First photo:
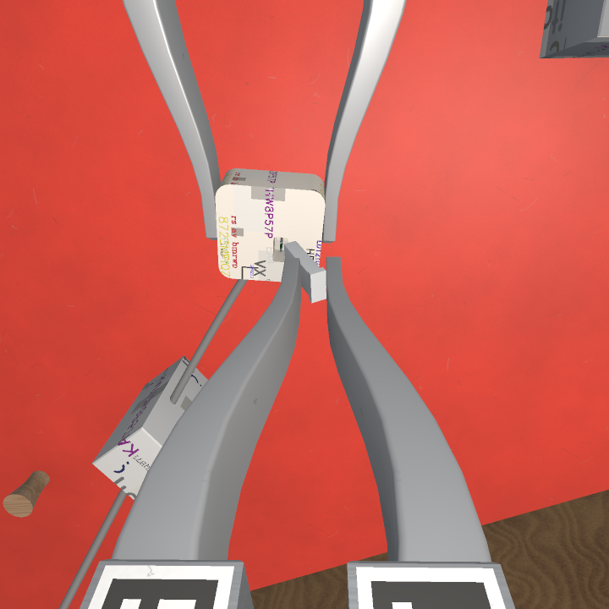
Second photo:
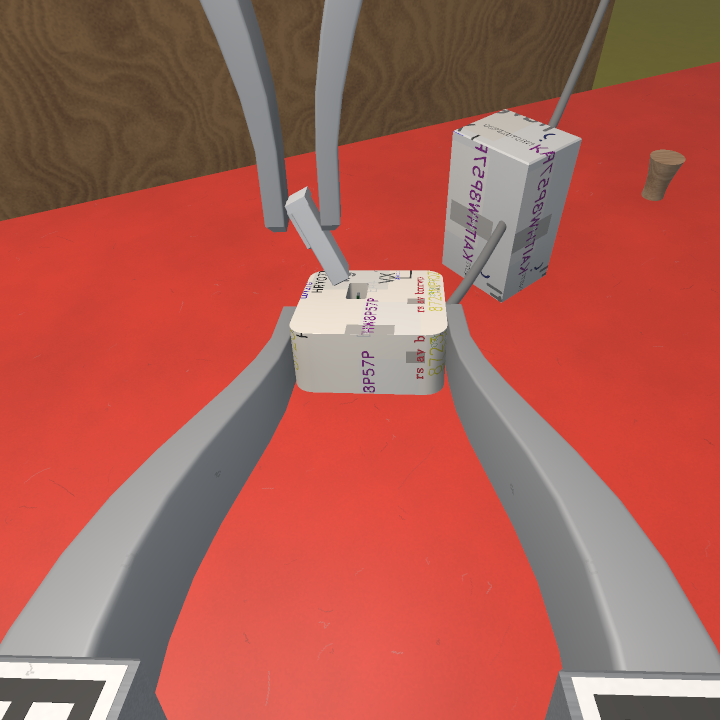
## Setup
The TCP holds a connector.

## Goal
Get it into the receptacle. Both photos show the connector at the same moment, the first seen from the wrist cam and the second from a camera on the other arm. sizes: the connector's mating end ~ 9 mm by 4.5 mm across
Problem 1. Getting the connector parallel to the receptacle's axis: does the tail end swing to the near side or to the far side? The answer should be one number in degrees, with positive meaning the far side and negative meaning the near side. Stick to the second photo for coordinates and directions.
-3
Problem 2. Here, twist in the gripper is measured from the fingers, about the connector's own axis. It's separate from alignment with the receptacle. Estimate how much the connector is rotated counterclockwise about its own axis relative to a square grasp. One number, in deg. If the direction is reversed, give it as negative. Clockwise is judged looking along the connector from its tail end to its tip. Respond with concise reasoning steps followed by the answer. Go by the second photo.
Across its tip, its midline runs from (333, 280) to (349, 272)
Square in the fingers, that would run from (333, 280) to (349, 272)
So it's rolled about 0°
Answer: 0
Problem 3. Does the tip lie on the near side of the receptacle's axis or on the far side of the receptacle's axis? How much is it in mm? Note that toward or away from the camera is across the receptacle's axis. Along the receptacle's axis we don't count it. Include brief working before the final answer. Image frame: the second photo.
The second photo: tip at (341, 276), receptacle at (357, 290)
The first photo: tip at (290, 253), receptacle at (280, 249)
Let g be the gap along the axis, d the offset away from the second photo's camera, and s the offset to the right in the second photo
s ≈ -3.8 mm
In the second photo it looks 3.8 mm out along the axis: 0.91 g + 0.42 d + 0.01 s = 3.8
In the first photo it looks 0.7 mm out along the axis: 0.48 g + 0.86 d + 0.18 s = 0.7
Solving: g = 4.7 mm, d = -1.0 mm
Answer: Near side, 1.0 mm
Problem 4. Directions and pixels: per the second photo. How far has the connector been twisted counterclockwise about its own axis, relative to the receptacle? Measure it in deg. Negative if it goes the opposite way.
+7
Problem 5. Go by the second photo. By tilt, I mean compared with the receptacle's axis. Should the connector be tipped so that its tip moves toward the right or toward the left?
Its tip should move toward the left.
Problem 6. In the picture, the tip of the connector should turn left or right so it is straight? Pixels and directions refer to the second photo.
left
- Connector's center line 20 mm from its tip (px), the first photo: (315, 283)
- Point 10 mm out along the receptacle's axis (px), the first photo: (278, 264)
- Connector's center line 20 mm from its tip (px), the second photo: (300, 203)
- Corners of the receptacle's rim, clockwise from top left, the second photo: (349, 282), (369, 282), (366, 299), (345, 299)
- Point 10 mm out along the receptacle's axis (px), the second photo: (355, 253)
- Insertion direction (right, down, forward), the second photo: [0.04, 0.85, 0.53]
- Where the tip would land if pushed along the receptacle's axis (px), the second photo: (342, 292)
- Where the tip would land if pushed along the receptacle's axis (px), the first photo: (291, 247)
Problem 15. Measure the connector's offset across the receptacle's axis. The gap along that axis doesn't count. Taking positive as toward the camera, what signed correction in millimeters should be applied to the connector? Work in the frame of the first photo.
-1.6 mm
